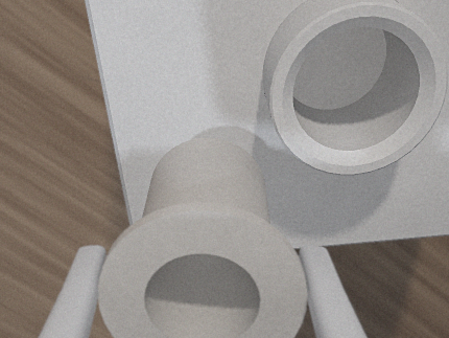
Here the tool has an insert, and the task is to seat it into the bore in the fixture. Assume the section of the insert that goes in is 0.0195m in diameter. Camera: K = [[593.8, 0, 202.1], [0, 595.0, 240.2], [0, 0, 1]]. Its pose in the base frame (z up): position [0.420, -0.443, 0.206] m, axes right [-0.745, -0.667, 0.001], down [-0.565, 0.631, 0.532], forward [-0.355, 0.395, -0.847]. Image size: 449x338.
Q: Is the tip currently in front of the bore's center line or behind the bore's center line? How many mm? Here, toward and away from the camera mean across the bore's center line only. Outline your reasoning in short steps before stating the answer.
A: Tip at (207, 192), bore at (358, 96)
Gap along the axis ≈ 2.7 mm
Pushed straight in, it lands at (207, 184)
Its miss has a component of 40.4 px away from the viewer
Scale that way ≈ 5.56 px/mm
Offset = 40.4 / 5.56 = 7.3 mm
Answer: 7.3 mm behind

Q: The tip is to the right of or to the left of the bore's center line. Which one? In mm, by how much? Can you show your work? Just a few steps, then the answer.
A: Tip at (207, 192), bore at (358, 96)
Gap along the axis ≈ 2.7 mm
Pushed straight in, it lands at (207, 184)
Its miss has a component of 169.0 px to the left
Scale that way ≈ 6.11 px/mm
Offset = 169.0 / 6.11 = 27.7 mm
Answer: 27.7 mm left

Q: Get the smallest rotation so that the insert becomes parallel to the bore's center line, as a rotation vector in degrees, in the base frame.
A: [1, -1, 0]

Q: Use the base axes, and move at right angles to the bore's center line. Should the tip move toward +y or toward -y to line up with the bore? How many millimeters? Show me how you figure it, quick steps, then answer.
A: Move to the right ≈ 27.7 mm, along [-0.49, -0.87, 0.00]
Move away from the viewer ≈ -7.3 mm, along [-0.87, 0.49, 0.00]
y: 27.7 × -0.87 + -7.3 × 0.49 = -27.7 mm
Answer: 27.7 mm -y

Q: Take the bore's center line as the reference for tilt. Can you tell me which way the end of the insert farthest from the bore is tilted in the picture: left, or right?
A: Left

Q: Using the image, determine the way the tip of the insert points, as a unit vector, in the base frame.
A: [-0.03, -0.02, -1.00]

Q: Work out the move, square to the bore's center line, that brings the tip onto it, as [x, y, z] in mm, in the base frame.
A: [-7.3, -27.6, 0.0]

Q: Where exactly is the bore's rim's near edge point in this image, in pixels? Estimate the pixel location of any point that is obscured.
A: (345, 33)

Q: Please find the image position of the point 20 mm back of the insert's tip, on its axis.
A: (204, 257)

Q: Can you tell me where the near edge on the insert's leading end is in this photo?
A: (188, 140)

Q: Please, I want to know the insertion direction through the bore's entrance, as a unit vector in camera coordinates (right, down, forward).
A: [0.00, -0.53, 0.85]

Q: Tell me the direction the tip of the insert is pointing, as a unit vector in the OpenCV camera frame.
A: [0.03, -0.53, 0.85]

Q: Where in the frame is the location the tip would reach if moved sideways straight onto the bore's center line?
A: (362, 101)

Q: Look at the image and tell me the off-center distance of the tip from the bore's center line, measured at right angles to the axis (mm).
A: 28.6
